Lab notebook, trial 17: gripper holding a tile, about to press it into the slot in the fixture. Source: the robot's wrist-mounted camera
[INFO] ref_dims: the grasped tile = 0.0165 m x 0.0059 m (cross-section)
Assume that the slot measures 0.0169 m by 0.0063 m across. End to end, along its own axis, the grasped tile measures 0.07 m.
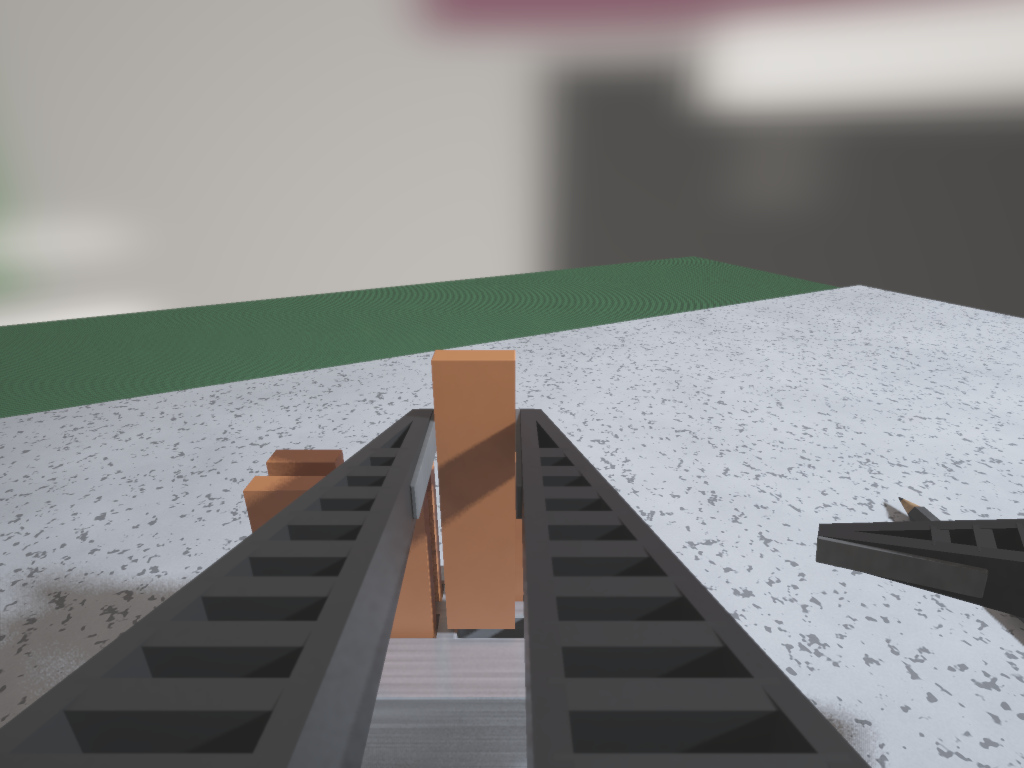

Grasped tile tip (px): (481, 620)
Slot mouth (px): (491, 625)
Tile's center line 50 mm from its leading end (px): (476, 444)
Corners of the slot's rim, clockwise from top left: (458, 615), (524, 615), (524, 636), (456, 636)
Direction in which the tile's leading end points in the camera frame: [0.00, 0.92, 0.38]
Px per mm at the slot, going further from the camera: 3.2
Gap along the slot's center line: 2.2 mm
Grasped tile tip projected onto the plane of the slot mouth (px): (482, 626)
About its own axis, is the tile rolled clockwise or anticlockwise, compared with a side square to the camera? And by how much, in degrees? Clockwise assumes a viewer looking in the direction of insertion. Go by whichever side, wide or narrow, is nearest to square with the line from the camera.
Clockwise, 4°
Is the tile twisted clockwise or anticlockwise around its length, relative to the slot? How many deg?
0°
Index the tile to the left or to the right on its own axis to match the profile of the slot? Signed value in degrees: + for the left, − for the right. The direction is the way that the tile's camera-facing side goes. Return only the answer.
0
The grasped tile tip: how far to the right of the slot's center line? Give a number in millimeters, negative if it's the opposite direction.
-2.3
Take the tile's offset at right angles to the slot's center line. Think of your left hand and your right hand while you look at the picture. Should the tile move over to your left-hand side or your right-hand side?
It should move over to the right-hand side.
